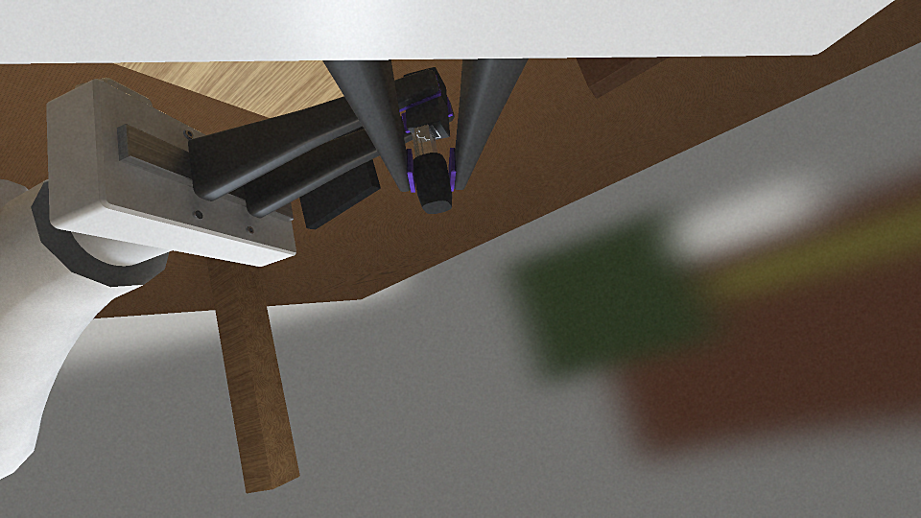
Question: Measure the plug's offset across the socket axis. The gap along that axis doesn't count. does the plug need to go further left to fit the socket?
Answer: no
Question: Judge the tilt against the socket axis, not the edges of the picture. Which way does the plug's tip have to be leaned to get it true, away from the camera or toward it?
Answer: Toward
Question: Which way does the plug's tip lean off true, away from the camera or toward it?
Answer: Away
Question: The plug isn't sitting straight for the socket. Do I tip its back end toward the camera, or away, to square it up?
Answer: Away
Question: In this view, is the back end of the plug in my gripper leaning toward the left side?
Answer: No
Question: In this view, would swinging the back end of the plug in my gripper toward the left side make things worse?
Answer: No
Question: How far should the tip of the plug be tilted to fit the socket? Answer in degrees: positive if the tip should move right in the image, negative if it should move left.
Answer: +5°
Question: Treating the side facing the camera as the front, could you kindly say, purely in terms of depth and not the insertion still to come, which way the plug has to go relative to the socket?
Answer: Toward the back
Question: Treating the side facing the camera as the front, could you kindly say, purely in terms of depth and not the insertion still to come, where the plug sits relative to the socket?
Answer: In front of it
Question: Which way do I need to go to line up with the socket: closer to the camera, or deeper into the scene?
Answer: Deeper into the scene.
